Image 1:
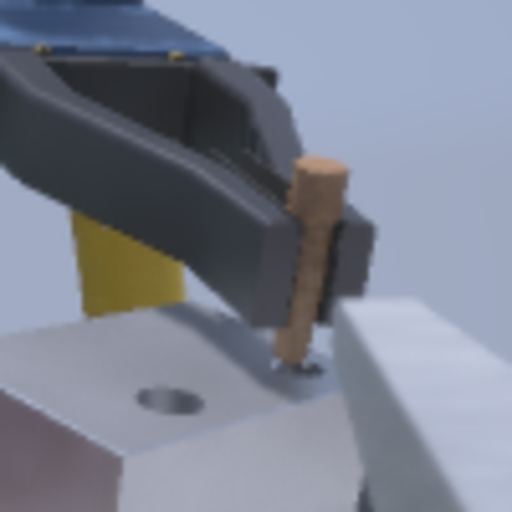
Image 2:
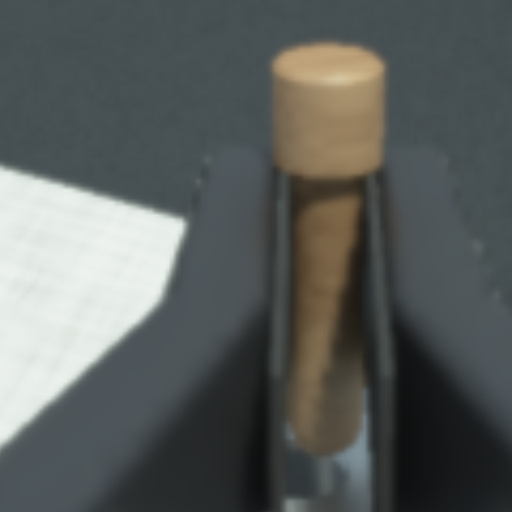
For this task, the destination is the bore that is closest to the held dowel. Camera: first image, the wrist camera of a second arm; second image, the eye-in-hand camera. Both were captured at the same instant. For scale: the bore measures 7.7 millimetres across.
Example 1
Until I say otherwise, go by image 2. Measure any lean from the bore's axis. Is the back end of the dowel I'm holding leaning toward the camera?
No.
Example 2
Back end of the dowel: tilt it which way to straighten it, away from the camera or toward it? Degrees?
Toward the camera, 5°
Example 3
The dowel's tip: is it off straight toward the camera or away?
Toward, by 5°.
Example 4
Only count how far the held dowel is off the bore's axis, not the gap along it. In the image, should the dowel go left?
Yes
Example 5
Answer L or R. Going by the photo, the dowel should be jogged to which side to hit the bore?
L
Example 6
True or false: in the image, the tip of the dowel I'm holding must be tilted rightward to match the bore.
True
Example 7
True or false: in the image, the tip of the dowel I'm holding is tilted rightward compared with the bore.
False
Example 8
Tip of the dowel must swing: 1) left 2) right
2
